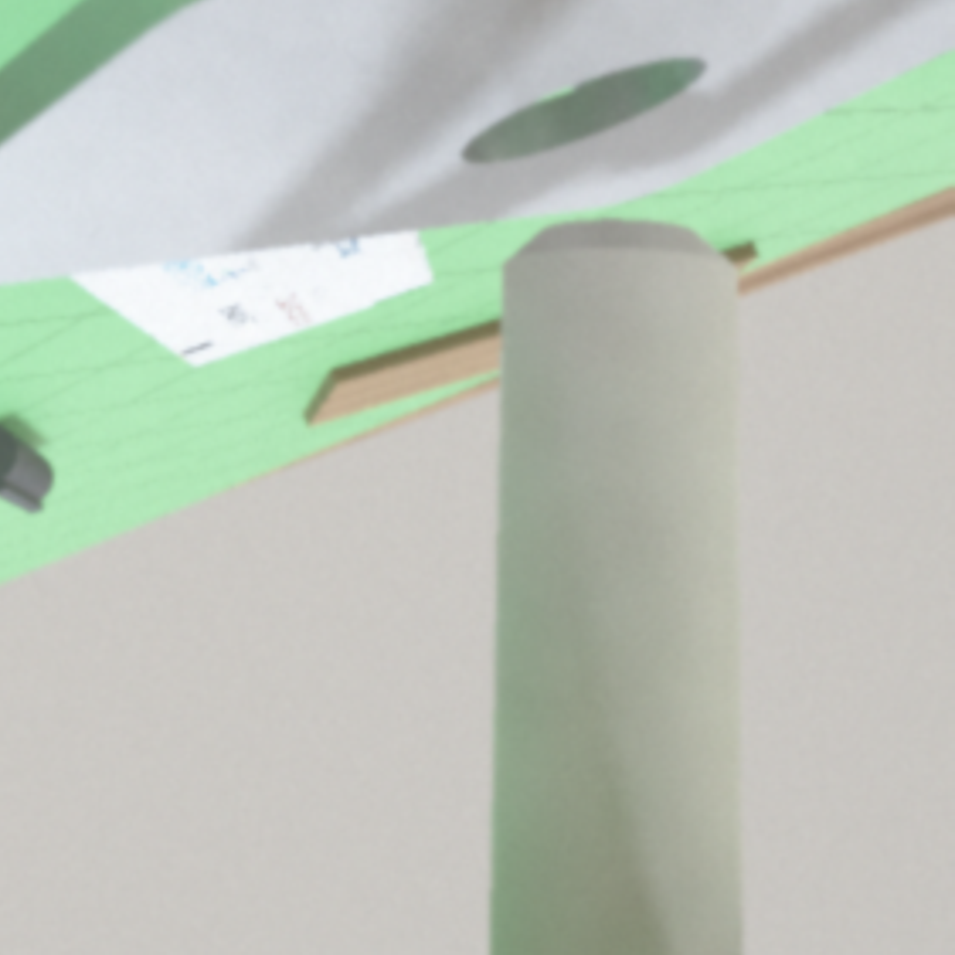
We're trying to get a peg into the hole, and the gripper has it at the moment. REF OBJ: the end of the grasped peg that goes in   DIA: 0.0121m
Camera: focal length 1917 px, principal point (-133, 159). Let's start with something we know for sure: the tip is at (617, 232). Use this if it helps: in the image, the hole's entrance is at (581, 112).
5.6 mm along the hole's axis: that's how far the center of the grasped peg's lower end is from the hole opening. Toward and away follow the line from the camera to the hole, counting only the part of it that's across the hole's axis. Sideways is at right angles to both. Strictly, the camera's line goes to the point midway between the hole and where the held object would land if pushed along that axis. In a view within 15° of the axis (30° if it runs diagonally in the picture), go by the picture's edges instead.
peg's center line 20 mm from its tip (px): (615, 603)
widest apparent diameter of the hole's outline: 262 px
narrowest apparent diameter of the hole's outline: 53 px
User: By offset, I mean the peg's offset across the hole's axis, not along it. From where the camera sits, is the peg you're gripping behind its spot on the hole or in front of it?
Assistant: Behind
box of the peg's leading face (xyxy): [540, 218, 696, 246]
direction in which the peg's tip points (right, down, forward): [0.09, -0.97, 0.21]
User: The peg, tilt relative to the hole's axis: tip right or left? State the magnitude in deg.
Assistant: 22° right
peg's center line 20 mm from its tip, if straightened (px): (769, 587)
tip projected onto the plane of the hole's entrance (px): (578, 140)
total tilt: 22°
